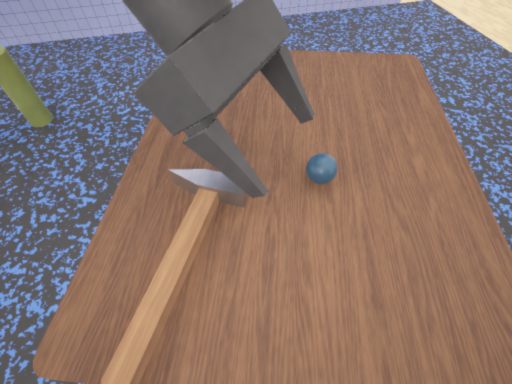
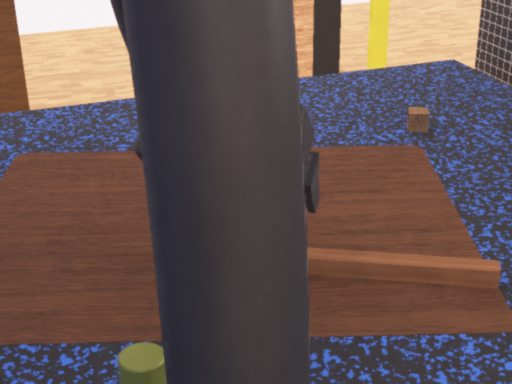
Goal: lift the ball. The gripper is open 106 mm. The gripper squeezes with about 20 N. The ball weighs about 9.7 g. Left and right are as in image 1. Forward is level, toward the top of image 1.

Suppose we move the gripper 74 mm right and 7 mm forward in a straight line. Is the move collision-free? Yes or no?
Yes
